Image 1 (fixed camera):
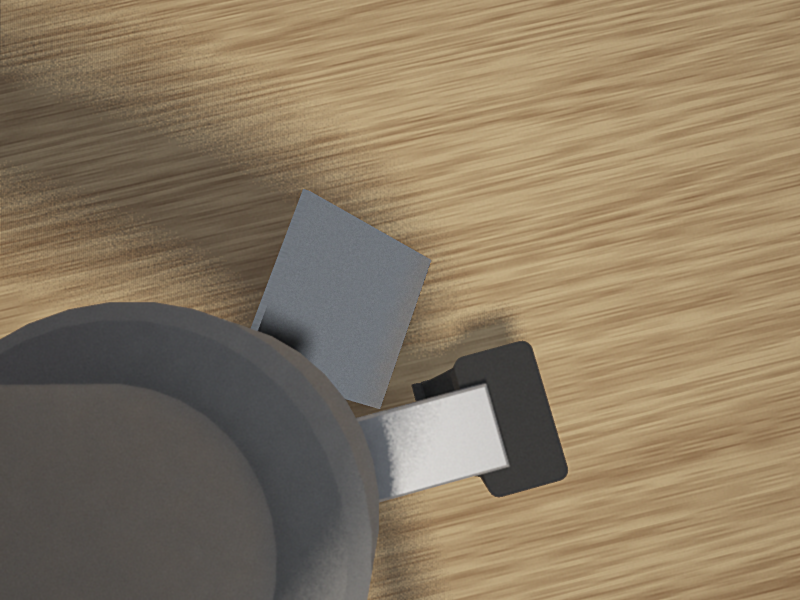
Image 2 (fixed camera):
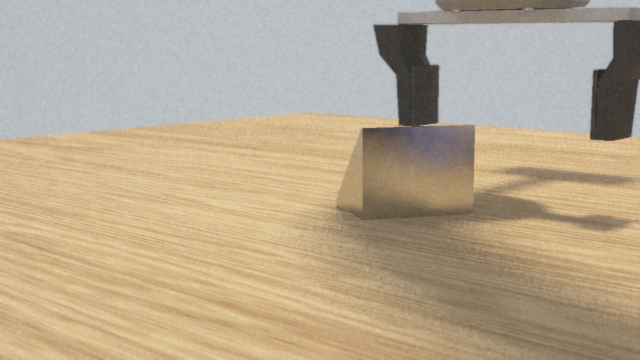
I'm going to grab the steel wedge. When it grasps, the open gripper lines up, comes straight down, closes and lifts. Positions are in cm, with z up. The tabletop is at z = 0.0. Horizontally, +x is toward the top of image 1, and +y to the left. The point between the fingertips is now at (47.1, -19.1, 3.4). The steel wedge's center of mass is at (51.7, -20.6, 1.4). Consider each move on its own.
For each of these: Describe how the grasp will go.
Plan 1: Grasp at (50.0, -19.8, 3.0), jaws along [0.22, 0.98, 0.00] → It swings in the fingers, since they grip too far from its center of mass.
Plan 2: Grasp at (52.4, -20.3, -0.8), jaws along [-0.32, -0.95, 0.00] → A finger hits the table on the way in.
